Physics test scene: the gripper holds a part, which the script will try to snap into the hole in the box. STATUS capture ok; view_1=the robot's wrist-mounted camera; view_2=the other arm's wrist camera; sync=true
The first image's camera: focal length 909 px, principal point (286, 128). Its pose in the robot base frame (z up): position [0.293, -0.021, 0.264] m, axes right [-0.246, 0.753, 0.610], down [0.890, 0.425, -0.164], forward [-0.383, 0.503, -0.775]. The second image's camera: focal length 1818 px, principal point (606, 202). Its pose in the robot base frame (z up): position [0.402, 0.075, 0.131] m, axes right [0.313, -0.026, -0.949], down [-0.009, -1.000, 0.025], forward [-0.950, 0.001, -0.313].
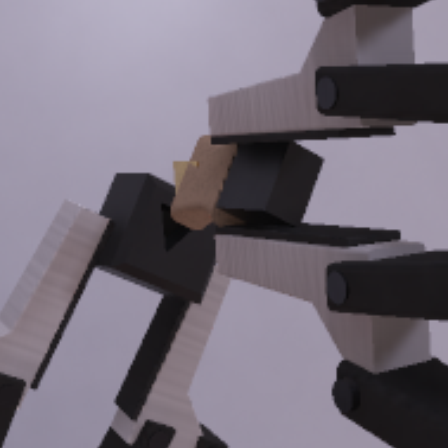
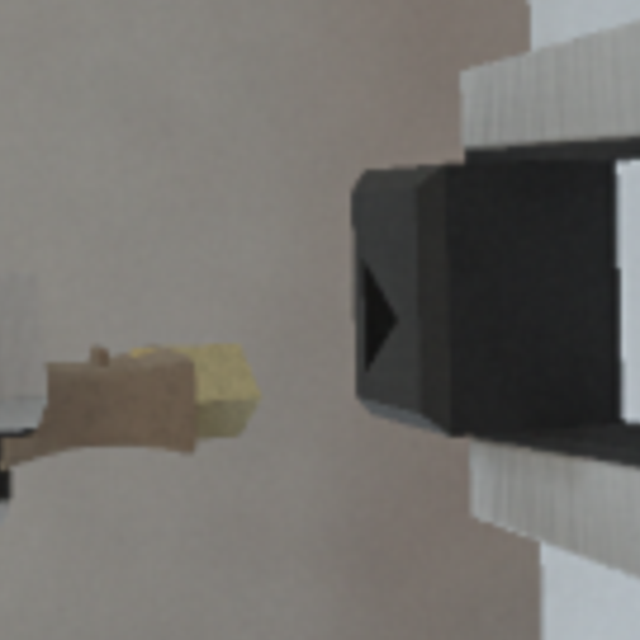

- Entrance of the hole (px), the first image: (176, 225)
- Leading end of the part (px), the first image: (185, 181)
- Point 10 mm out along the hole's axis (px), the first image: (200, 228)
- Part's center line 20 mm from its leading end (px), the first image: (239, 183)
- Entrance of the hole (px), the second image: (375, 316)
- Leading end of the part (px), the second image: (248, 392)
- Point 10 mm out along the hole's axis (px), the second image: (263, 322)
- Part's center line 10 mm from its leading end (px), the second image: (134, 399)
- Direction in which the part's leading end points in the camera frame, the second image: [0.90, -0.02, 0.44]
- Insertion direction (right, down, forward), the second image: [0.90, -0.02, 0.44]
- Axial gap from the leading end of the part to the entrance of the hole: 10 mm
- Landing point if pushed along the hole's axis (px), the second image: (351, 385)
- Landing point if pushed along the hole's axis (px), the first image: (162, 181)
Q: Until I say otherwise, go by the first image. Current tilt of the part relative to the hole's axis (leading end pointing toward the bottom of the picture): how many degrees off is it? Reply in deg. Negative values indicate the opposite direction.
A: 0
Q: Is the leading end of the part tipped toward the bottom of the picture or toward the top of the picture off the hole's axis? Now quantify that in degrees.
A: 0 degrees
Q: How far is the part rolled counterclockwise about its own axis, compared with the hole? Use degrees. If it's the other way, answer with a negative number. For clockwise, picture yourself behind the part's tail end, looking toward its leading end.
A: -1
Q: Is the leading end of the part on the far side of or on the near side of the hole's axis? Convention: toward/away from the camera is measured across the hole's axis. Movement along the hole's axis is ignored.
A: Near side
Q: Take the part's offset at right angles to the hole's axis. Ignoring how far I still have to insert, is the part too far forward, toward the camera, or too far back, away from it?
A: It's too far forward.
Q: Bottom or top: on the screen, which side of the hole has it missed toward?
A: top
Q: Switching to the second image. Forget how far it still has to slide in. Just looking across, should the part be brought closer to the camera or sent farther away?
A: closer
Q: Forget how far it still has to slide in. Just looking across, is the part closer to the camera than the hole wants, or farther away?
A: farther away
